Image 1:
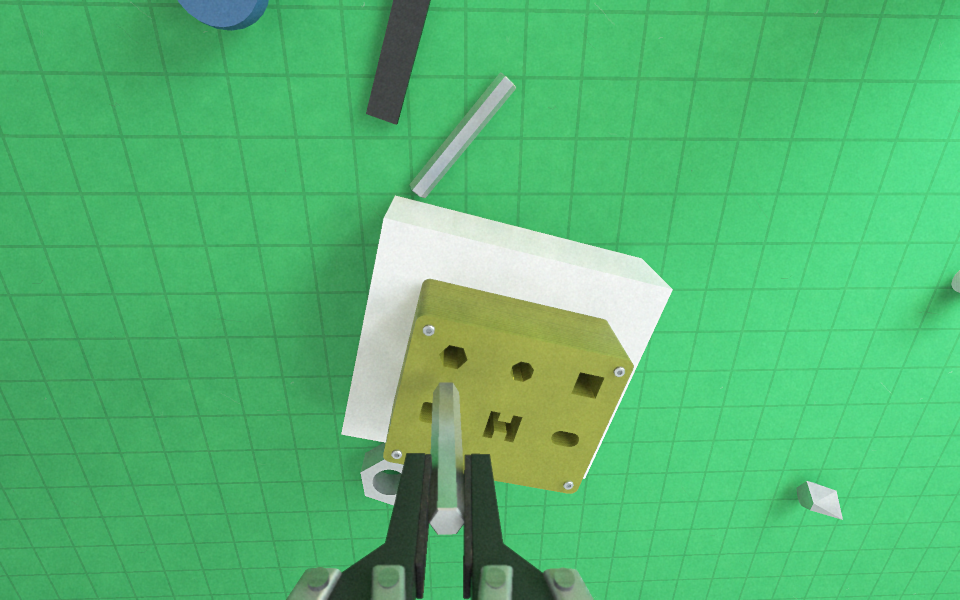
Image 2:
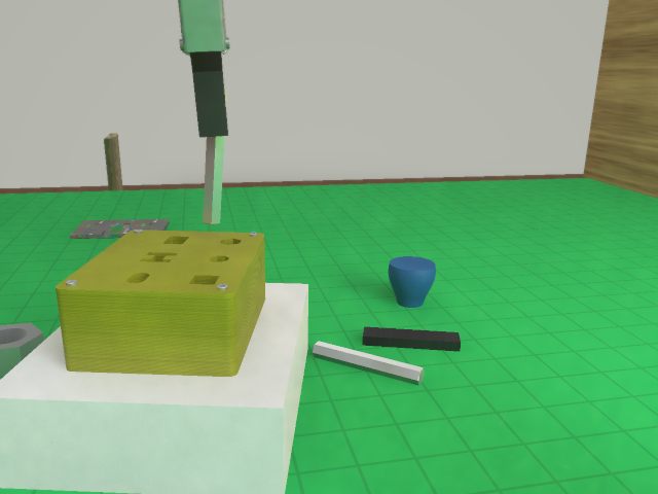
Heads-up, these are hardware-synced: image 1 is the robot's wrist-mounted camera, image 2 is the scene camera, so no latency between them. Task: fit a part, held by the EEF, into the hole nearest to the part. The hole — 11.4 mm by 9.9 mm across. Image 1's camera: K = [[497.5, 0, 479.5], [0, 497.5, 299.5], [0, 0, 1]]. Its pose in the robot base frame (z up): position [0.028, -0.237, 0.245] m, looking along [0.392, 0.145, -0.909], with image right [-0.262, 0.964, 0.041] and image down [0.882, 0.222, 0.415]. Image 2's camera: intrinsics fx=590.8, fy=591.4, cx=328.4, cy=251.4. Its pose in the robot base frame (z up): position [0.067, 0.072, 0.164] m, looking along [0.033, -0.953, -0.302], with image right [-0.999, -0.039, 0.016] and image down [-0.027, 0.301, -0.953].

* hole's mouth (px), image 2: (230, 241)
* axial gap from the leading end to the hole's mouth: 10 mm
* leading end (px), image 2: (211, 222)
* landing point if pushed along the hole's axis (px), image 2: (212, 240)
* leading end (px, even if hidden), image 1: (446, 391)
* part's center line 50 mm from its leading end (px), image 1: (446, 481)
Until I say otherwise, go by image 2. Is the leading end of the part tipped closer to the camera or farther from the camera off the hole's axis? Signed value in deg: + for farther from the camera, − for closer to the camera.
1
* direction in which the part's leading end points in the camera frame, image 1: [-0.07, -0.33, 0.94]
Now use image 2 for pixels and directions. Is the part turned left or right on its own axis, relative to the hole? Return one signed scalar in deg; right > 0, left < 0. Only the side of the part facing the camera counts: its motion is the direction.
13
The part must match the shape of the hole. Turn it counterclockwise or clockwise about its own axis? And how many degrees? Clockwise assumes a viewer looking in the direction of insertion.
clockwise, 13°
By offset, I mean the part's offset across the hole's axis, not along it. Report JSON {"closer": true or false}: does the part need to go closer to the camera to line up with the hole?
{"closer": true}
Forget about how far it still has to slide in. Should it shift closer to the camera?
Yes
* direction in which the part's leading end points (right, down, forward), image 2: [-0.11, 0.95, 0.31]
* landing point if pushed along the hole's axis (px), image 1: (446, 377)
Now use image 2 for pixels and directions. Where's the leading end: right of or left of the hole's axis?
left
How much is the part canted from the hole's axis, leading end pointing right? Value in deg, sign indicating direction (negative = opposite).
-5
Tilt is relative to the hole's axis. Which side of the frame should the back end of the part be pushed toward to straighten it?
Left
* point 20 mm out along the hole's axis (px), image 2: (229, 203)
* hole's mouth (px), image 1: (453, 357)
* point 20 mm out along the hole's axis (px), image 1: (452, 386)
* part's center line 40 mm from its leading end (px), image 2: (215, 142)
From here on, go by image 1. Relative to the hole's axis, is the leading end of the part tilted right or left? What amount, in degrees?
left, 1°
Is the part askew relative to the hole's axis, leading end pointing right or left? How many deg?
left, 1°
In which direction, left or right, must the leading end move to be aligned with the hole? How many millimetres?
right, 2 mm
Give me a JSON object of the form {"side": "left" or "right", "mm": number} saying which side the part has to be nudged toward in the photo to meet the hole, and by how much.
{"side": "right", "mm": 2}
